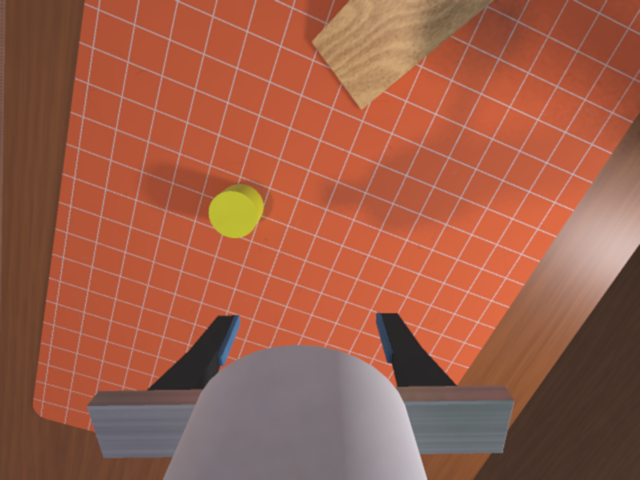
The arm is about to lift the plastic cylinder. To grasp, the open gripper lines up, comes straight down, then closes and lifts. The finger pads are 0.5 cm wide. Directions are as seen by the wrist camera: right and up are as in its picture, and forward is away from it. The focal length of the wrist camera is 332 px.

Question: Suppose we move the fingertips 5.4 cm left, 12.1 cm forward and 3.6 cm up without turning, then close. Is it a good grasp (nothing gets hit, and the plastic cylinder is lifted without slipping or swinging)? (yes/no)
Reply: no

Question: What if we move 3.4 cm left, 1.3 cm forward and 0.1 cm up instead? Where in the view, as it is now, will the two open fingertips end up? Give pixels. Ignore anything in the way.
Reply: (171, 310) and (295, 309)

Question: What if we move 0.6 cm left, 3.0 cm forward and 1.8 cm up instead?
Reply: (242, 269) and (354, 267)

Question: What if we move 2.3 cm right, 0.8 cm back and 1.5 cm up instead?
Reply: (294, 284) and (438, 282)

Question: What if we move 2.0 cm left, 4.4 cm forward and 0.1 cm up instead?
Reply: (222, 298) and (325, 296)
